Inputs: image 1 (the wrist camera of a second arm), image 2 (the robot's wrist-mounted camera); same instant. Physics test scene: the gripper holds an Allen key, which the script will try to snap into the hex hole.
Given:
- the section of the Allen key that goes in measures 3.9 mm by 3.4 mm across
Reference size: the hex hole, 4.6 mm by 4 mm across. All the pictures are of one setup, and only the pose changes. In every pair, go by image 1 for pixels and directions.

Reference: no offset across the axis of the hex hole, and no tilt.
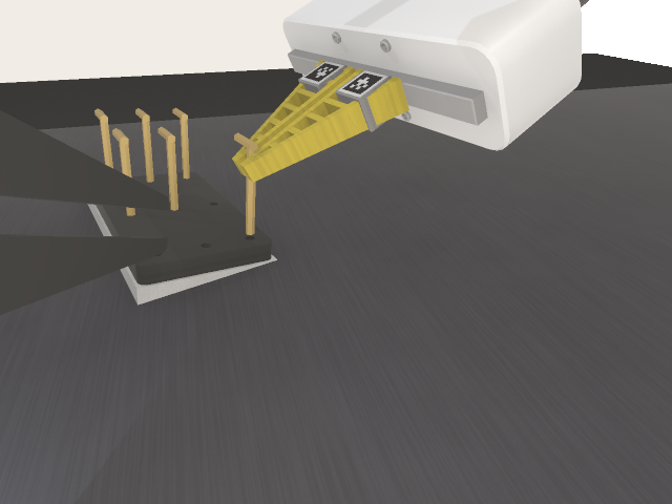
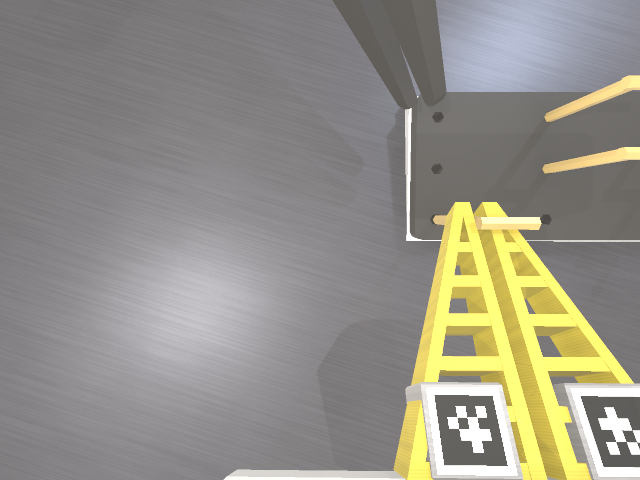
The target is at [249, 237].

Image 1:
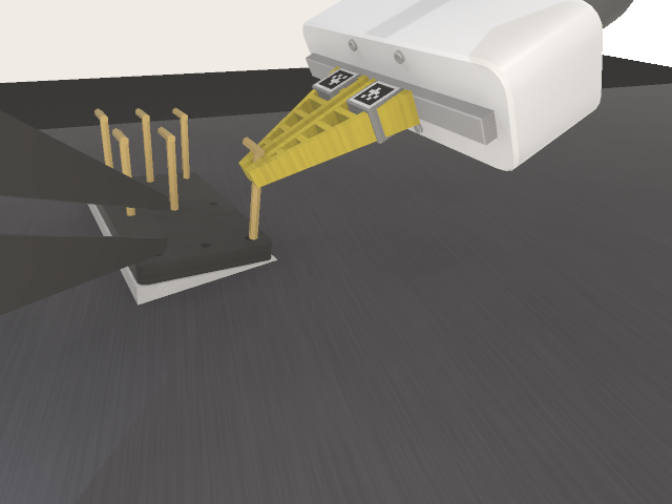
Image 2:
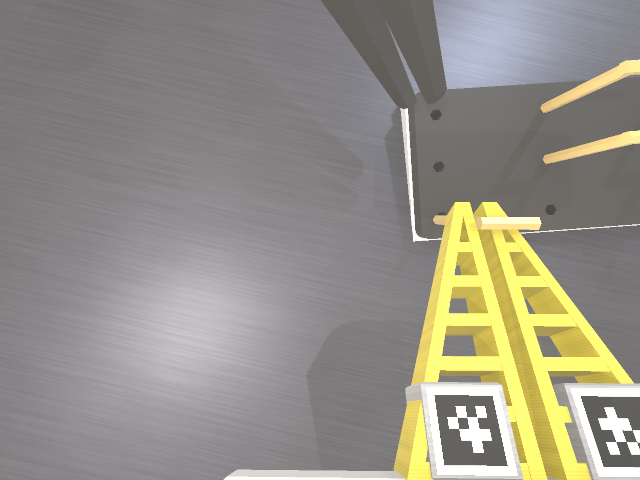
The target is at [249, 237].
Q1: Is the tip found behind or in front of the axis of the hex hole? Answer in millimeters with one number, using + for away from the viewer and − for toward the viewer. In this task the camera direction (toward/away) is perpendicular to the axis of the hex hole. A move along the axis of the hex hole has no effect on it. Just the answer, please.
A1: -1.4
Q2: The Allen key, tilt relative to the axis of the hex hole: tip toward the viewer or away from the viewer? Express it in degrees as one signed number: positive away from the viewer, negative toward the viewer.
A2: 1

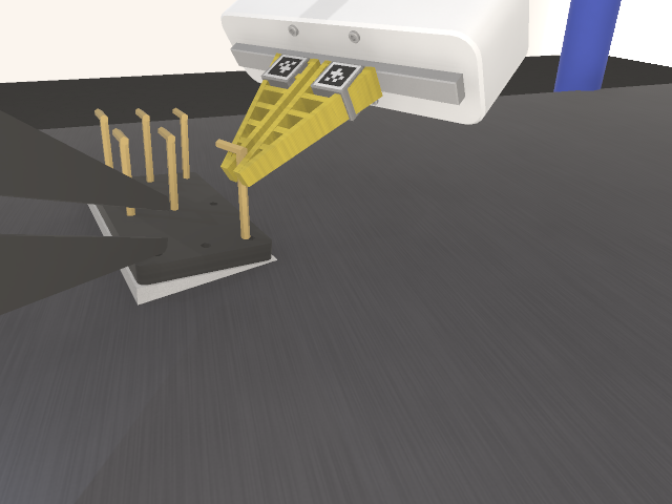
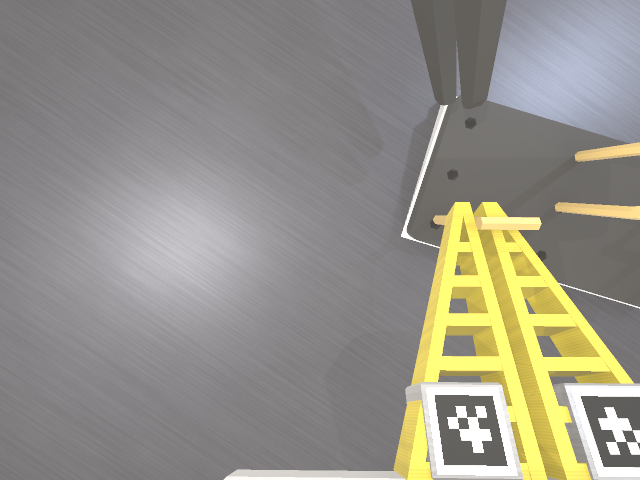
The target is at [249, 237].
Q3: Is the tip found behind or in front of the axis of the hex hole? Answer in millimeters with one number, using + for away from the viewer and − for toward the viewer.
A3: -0.7
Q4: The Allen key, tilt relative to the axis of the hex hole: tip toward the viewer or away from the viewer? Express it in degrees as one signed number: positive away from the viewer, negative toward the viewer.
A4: 2

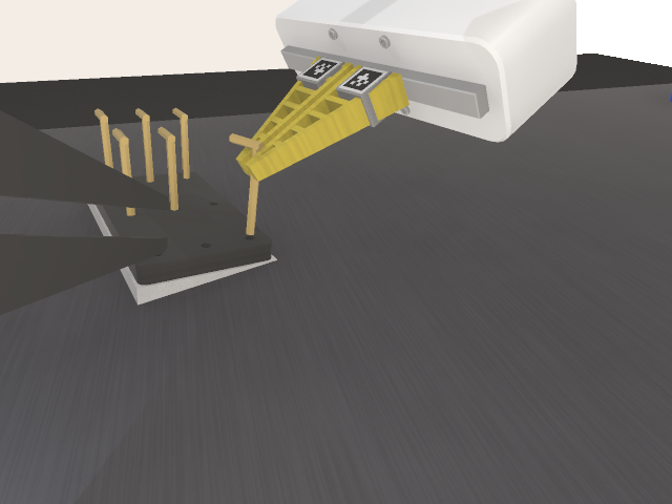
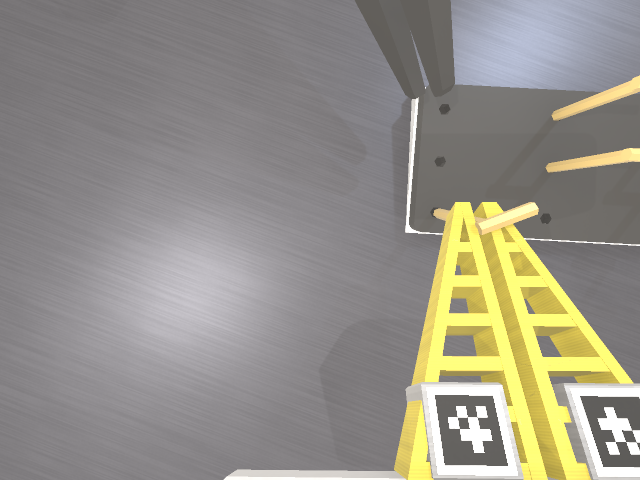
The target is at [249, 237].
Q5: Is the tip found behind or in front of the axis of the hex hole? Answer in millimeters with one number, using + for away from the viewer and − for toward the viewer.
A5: 0.3
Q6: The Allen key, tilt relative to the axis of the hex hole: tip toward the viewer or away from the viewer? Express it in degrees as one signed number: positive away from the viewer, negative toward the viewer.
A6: -1

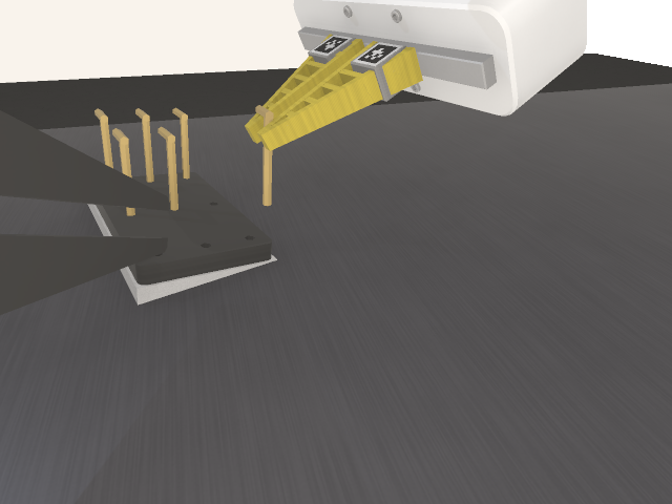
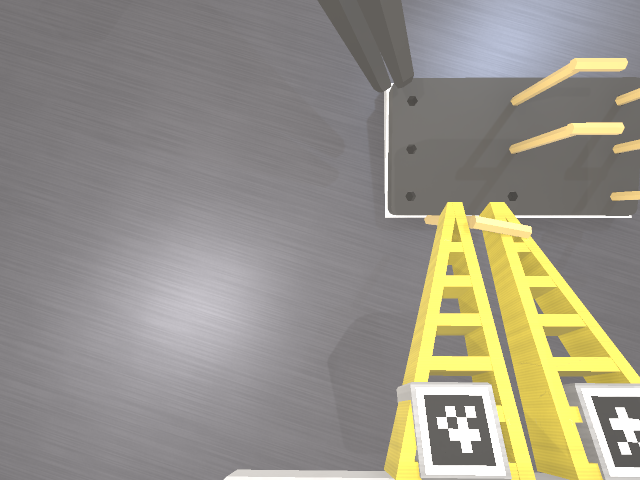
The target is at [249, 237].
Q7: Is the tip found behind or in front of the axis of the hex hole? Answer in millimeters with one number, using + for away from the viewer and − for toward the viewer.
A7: 7.6
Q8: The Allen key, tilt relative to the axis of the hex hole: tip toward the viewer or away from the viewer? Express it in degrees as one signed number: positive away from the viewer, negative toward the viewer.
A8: -2
